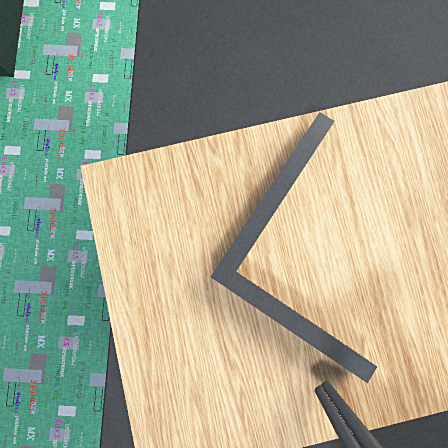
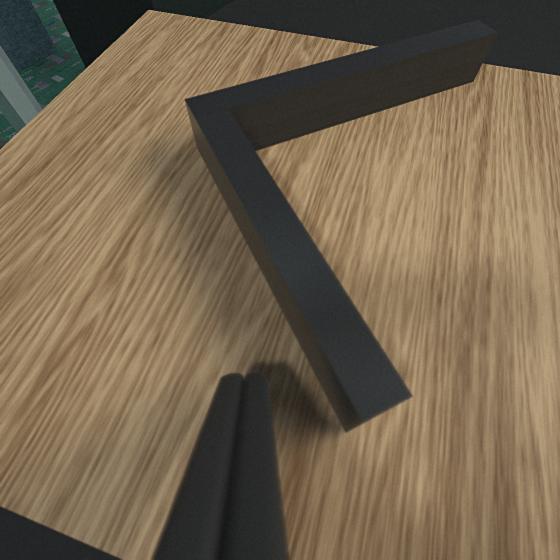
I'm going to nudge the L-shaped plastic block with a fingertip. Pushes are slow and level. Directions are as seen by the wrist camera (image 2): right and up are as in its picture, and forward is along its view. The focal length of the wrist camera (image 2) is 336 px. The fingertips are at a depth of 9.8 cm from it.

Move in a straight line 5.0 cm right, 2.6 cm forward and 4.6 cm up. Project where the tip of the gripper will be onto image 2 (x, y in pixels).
(388, 234)

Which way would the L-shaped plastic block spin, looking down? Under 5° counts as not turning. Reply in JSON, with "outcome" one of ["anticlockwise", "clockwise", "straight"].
{"outcome": "anticlockwise"}
